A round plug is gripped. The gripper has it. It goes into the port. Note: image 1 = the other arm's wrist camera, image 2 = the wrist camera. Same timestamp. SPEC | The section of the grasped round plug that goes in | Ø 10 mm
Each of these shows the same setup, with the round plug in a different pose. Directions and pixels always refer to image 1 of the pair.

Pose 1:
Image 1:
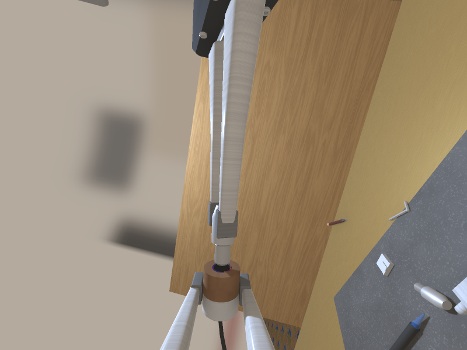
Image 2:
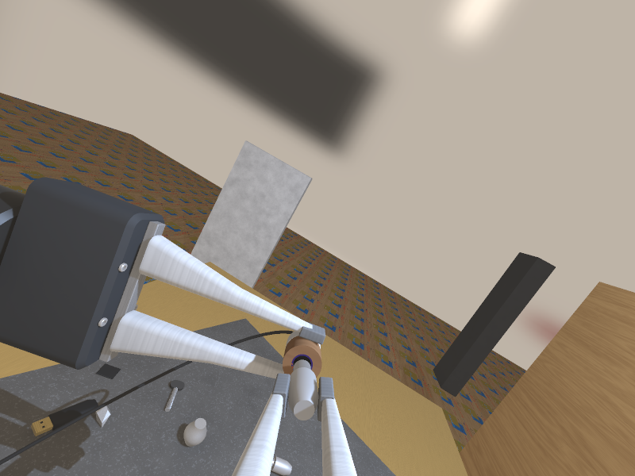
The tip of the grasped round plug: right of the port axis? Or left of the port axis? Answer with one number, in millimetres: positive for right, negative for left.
0
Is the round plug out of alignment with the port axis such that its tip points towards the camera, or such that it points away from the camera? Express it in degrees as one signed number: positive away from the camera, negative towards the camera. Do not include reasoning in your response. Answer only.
-3
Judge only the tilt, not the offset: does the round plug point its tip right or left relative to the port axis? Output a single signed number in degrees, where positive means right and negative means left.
+1
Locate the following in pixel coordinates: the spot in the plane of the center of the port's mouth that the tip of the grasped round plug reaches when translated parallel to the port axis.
(222,267)
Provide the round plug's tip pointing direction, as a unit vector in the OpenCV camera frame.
[-0.03, 1.00, -0.01]
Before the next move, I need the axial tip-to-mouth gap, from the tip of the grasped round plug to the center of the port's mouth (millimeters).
3 mm

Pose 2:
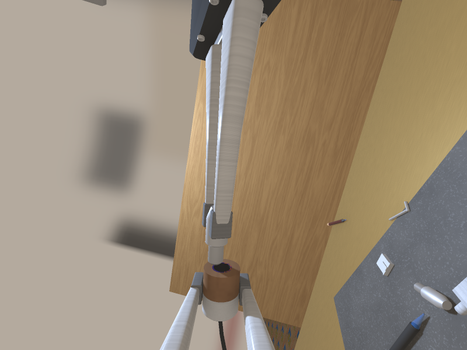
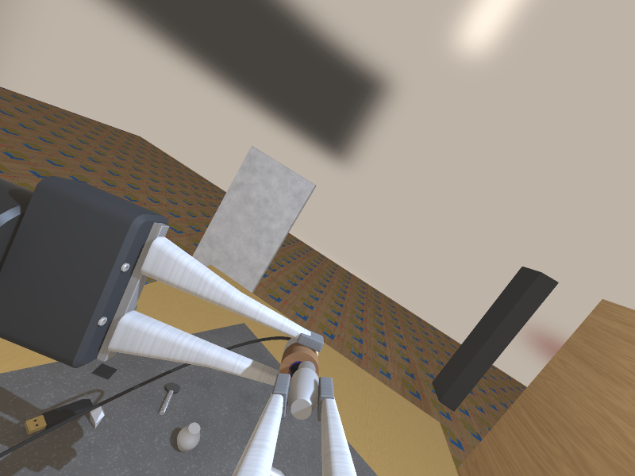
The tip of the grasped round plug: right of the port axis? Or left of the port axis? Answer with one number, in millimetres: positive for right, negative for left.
-4
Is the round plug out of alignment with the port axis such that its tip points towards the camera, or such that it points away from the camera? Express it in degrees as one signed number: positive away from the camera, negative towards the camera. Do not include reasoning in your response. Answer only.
+3
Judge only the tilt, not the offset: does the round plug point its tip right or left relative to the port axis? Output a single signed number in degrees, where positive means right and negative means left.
-1
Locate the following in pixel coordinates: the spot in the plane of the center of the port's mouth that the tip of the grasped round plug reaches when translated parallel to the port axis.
(215,264)
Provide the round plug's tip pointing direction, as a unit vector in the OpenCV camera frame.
[-0.06, 0.99, 0.10]
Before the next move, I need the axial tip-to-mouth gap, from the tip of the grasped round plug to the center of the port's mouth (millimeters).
2 mm

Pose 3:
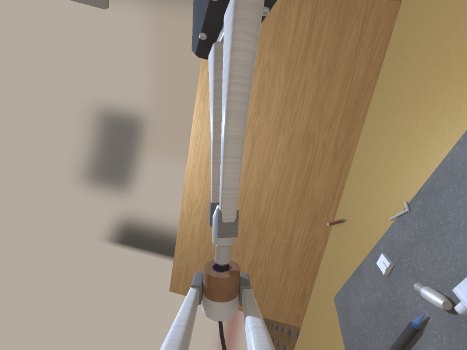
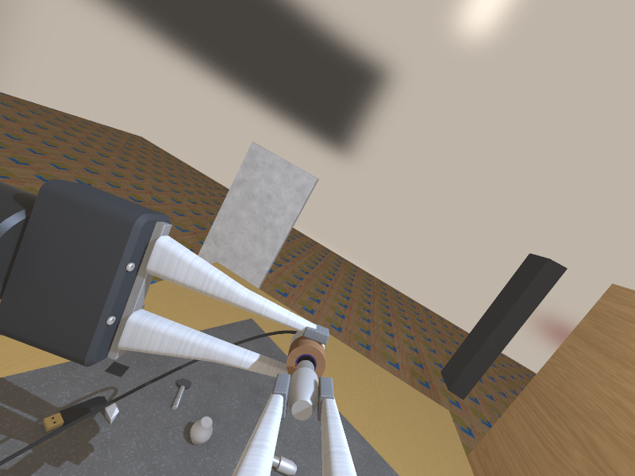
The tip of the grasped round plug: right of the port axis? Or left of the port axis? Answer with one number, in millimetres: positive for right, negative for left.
0
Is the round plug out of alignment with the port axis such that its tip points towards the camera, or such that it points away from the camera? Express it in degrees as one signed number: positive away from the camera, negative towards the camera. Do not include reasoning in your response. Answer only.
0
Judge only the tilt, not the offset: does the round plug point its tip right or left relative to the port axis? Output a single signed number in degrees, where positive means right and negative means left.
0
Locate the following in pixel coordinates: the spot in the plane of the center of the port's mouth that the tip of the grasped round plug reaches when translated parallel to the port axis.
(222,267)
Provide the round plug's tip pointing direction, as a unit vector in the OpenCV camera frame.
[-0.05, 1.00, 0.05]
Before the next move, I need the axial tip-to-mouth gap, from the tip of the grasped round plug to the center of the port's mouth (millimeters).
3 mm
